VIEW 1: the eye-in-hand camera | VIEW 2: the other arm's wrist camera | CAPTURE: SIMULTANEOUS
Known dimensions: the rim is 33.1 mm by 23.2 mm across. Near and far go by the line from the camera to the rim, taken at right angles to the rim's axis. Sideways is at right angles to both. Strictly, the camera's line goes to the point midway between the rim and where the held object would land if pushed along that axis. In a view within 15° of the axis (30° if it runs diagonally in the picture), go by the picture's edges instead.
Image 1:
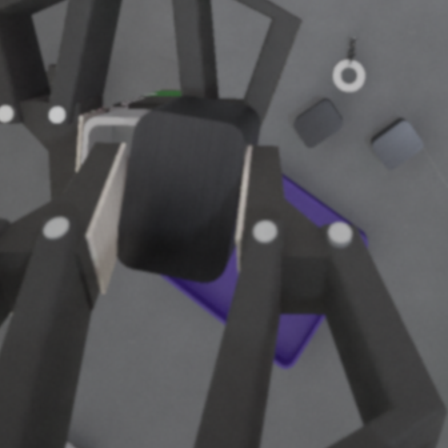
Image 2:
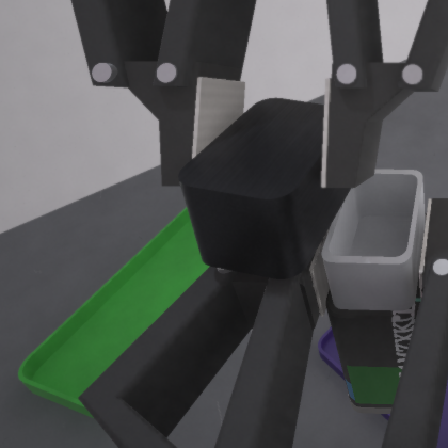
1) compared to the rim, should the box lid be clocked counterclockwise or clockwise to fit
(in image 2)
counterclockwise
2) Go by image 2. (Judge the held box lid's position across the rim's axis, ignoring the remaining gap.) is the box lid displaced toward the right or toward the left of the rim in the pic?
toward the left
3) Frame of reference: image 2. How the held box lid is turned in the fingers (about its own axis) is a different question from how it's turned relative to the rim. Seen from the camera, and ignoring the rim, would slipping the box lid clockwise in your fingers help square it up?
No
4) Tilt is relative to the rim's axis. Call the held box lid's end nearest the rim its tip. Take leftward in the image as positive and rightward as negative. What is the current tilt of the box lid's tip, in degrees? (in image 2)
5°
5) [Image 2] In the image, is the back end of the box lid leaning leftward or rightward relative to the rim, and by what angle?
Rightward, 5°
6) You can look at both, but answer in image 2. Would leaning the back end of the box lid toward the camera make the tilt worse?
No
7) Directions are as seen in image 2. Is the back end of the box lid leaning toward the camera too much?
No
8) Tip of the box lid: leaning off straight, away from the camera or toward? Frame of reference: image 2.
Toward
